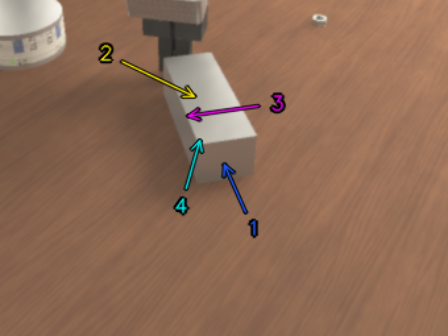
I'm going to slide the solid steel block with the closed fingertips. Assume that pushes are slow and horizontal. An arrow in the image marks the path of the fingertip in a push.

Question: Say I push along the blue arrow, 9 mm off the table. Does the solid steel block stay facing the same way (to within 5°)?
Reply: Yes.
